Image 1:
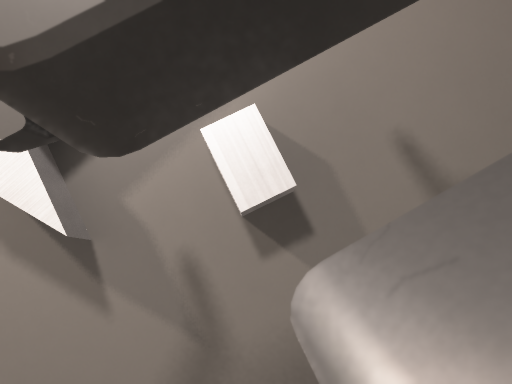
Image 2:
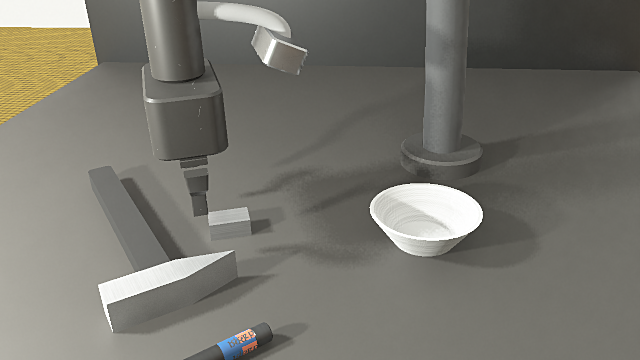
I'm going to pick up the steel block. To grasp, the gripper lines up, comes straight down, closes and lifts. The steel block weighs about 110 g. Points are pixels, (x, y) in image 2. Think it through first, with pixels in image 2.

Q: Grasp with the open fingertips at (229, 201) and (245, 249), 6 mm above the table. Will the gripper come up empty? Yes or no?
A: Way in: clear.
The fingers overlap it by 10 mm from their tips.
Width at the pads: 24 mm
Once gripped, the pads press on it head-on.
Weight: about 110 g
Center of mass: (229, 223), 7 mm horizontally from the middle of where it's gripped
The pads can hold that.
Answer: No
